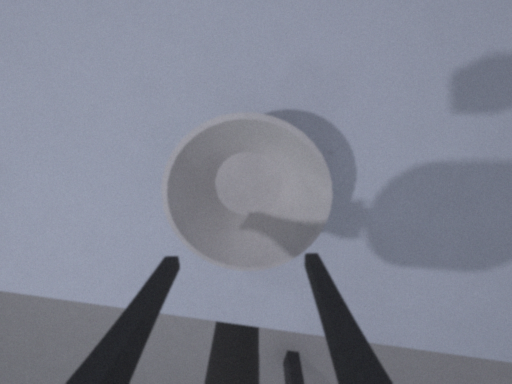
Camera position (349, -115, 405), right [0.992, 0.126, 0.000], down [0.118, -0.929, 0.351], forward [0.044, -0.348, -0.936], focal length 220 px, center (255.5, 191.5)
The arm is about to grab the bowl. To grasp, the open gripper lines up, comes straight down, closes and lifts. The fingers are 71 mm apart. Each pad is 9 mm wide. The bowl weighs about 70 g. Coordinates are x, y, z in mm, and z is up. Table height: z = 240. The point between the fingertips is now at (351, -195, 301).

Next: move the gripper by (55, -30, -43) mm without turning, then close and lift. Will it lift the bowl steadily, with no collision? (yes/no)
no

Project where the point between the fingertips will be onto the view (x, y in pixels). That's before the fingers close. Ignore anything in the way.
(308, 263)

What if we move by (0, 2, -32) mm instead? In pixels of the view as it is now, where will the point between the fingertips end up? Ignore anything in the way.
(244, 228)

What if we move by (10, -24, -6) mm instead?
(254, 287)
